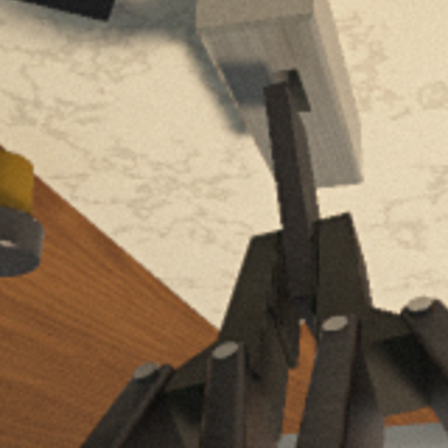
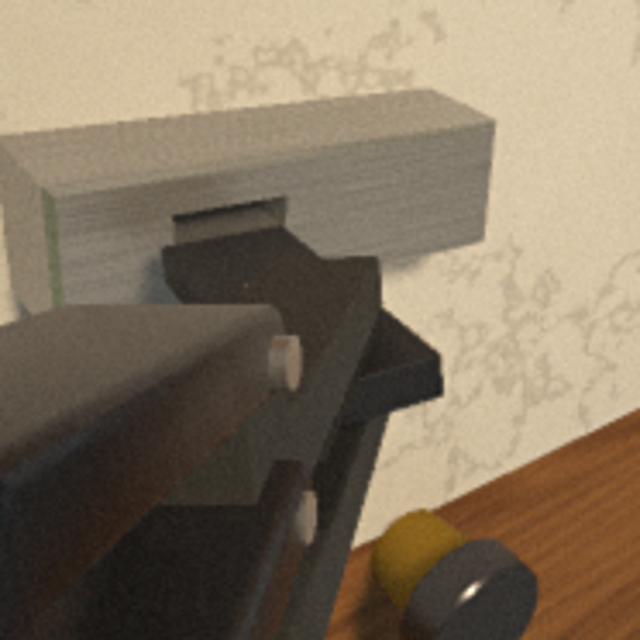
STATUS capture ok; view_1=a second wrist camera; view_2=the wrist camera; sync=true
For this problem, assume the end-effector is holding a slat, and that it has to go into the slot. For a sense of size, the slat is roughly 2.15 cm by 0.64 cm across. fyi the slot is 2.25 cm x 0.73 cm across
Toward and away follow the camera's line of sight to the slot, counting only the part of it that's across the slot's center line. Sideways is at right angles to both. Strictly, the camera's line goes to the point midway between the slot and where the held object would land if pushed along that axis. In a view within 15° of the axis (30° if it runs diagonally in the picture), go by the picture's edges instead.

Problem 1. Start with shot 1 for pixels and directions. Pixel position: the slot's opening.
(292, 92)

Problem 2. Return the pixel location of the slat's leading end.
(285, 109)

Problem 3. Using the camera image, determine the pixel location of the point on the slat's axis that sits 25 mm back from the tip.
(295, 179)

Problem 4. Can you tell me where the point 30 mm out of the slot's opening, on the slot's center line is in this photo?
(293, 184)

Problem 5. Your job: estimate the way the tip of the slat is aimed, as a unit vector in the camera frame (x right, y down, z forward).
[-0.15, -0.80, 0.59]

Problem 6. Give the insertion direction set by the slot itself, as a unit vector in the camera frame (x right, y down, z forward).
[-0.03, -0.90, 0.44]

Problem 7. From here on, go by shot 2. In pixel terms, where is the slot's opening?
(232, 222)

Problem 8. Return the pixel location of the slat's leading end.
(224, 252)

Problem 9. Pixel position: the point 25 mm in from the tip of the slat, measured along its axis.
(268, 296)

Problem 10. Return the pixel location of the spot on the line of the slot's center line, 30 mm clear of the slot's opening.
(311, 288)

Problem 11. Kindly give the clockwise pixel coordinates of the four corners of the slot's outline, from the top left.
(172, 215), (286, 195), (286, 229), (174, 251)

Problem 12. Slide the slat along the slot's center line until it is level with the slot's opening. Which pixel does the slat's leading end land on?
(202, 232)

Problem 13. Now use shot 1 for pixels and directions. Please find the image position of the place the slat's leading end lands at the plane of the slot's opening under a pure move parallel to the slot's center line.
(285, 81)

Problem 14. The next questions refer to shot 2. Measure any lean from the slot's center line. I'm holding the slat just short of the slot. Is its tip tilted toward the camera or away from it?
Away from the camera.

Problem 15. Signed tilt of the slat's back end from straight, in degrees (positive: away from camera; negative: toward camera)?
-12°

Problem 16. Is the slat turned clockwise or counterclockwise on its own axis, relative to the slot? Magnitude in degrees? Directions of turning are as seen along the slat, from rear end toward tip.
3° counterclockwise

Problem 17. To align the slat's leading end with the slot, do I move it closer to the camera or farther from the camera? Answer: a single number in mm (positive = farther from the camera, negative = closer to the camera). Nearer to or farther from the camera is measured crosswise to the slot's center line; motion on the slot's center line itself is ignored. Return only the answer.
3

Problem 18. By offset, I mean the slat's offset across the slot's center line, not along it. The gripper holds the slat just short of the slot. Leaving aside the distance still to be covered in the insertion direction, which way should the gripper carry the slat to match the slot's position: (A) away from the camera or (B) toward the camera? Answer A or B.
A

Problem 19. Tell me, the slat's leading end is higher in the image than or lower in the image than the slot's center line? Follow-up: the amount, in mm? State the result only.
5 mm lower

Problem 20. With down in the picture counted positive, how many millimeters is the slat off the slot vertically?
5 mm

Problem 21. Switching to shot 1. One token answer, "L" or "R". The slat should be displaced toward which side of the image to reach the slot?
R

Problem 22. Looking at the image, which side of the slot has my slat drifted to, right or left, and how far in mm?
Left, 2 mm
